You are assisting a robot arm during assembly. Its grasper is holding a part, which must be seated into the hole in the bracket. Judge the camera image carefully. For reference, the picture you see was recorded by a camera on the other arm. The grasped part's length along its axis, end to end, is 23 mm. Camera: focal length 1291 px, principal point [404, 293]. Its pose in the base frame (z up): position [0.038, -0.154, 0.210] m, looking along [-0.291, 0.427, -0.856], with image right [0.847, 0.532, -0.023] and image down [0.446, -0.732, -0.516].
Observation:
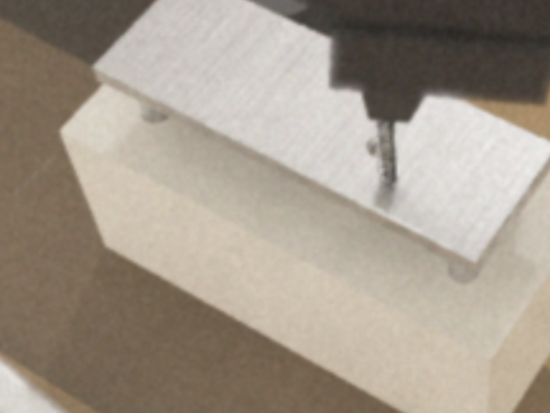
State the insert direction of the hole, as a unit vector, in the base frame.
[0.00, 0.00, -1.00]
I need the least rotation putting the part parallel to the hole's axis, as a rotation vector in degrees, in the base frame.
[2, 1, 0]
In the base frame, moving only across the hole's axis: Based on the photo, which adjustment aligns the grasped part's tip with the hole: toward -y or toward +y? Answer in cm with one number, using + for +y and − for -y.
0.50
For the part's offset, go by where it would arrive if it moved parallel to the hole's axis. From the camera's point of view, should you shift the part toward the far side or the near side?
The far side
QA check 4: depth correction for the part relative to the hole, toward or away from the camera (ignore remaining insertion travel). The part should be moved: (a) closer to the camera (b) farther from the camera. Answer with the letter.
b
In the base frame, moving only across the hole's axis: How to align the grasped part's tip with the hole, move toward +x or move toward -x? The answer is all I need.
-x
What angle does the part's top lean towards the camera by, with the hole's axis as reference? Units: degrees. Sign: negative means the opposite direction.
-3
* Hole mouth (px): [380, 146]
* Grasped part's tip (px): [388, 179]
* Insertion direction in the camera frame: [0.02, 0.52, 0.86]
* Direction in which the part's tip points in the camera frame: [0.02, 0.55, 0.83]
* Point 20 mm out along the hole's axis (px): [375, 60]
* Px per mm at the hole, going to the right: 6.4
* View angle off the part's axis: 39°
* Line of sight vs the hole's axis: 38°
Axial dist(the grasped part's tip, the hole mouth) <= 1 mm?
Yes
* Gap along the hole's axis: 0.07 cm
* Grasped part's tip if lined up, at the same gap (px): [380, 143]
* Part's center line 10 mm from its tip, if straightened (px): [386, 138]
